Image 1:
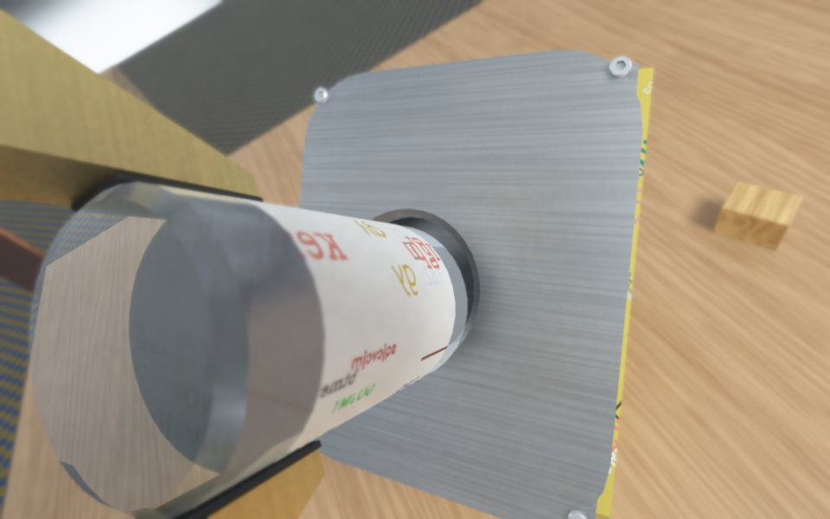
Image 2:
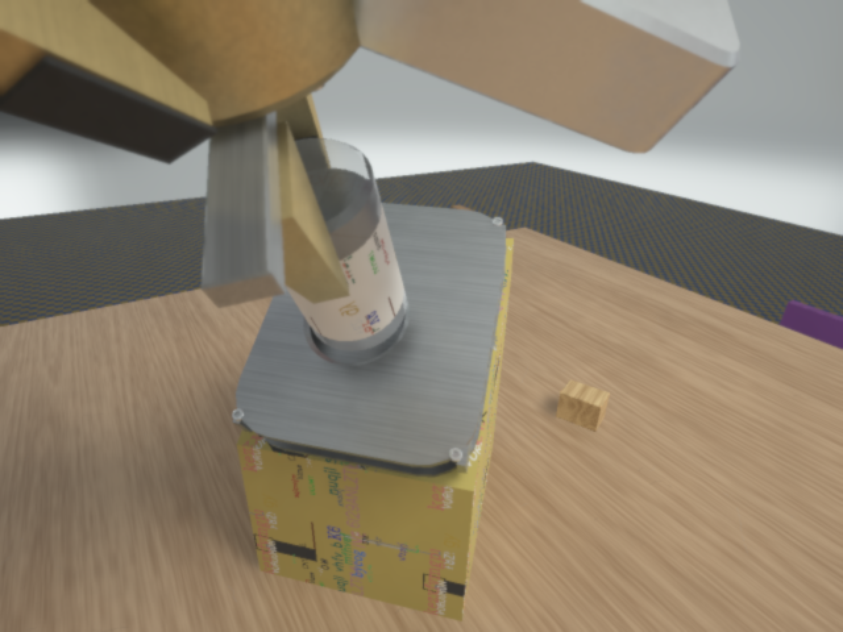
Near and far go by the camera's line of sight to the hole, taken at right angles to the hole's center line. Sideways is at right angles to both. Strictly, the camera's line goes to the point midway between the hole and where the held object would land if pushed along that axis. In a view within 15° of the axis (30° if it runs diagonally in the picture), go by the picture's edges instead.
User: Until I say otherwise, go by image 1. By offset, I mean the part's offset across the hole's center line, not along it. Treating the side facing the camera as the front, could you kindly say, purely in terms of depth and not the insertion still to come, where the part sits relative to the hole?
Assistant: In front of it

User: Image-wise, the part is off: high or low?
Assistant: Low
